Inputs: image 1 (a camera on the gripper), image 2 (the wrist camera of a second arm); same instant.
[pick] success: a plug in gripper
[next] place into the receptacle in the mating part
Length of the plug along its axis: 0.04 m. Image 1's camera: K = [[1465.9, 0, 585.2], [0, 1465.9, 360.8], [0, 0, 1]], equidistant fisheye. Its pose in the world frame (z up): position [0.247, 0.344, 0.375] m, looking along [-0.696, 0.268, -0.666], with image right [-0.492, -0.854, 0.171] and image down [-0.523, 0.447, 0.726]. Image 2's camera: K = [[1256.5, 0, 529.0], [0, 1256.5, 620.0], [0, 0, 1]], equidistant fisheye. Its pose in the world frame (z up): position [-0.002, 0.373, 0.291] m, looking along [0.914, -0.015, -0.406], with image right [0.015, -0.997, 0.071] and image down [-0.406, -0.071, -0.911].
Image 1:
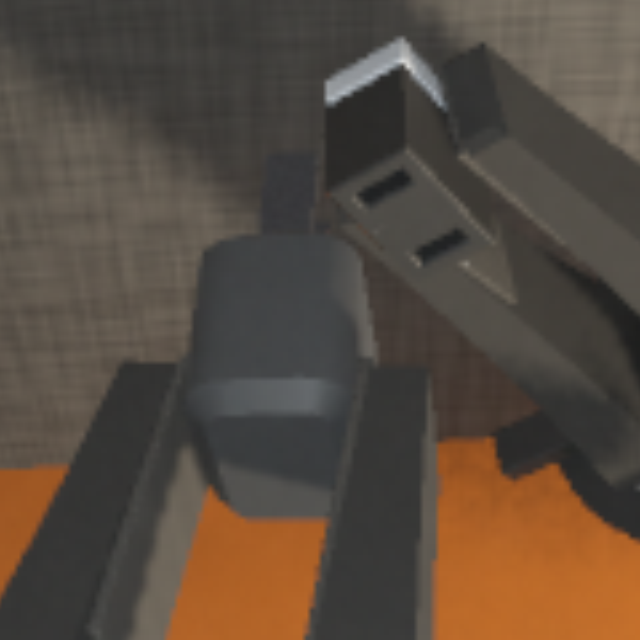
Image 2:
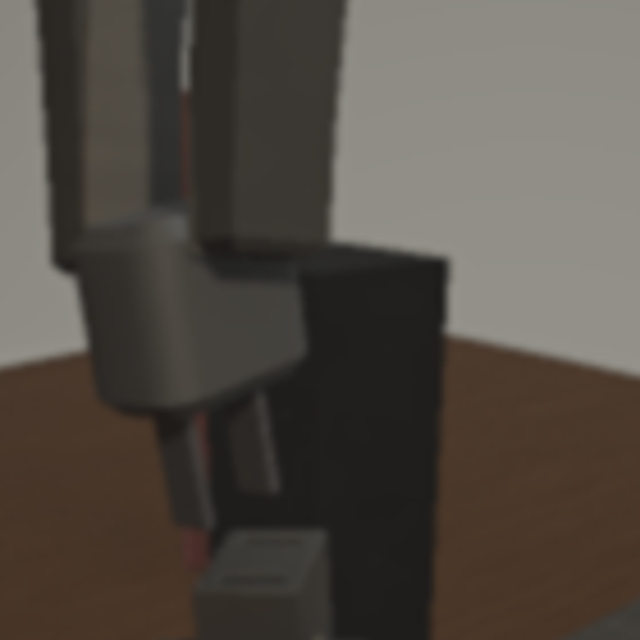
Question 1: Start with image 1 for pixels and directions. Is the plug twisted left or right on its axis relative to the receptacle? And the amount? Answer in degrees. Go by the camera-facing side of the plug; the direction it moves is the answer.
right, 30°
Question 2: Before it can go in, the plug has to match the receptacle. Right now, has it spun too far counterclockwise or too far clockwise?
clockwise
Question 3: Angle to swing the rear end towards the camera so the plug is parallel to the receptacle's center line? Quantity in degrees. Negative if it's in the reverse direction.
5
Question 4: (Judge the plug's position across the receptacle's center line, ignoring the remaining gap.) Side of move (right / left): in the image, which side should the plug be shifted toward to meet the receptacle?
Right
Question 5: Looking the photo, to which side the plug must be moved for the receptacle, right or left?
Right
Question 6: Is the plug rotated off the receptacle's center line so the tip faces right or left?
right
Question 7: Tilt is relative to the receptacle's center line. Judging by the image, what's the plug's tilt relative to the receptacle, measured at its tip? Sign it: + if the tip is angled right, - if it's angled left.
3°
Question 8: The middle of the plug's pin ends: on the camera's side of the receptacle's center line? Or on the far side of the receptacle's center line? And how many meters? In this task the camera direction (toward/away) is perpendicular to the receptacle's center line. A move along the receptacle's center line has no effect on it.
camera's side, 0.0067 m
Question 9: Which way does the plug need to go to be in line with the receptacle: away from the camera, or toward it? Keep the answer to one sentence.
It needs to go away from the camera.
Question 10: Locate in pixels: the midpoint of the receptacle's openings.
(411, 219)
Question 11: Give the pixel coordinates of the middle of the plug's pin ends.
(299, 190)
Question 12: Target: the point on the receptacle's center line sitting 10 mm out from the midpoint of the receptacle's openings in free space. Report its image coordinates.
(415, 275)
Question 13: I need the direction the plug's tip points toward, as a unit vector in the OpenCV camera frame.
[-0.06, -0.81, 0.58]
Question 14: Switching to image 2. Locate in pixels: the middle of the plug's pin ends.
(227, 509)
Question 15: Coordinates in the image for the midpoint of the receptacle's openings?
(262, 557)
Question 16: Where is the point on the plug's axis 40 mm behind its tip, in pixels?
(178, 210)
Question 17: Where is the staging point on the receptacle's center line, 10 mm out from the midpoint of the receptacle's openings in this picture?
(256, 479)
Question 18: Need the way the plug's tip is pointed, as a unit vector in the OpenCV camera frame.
[0.08, 0.89, 0.45]
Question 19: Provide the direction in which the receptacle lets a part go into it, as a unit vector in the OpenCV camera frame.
[-0.01, 0.91, 0.41]
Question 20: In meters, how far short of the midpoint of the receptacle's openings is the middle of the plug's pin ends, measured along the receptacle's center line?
0.0014 m
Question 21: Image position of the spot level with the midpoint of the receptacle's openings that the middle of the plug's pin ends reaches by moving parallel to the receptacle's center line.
(228, 519)
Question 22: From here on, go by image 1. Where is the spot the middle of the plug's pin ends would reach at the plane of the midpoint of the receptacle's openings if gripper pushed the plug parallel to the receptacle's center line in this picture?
(299, 182)
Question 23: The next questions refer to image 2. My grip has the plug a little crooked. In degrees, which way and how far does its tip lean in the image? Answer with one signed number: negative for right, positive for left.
-6°
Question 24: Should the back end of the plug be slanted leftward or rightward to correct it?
It should be slanted rightward.
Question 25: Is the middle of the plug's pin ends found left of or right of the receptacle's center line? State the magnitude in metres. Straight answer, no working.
left, 0.0039 m
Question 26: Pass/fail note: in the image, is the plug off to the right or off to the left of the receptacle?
Off to the left
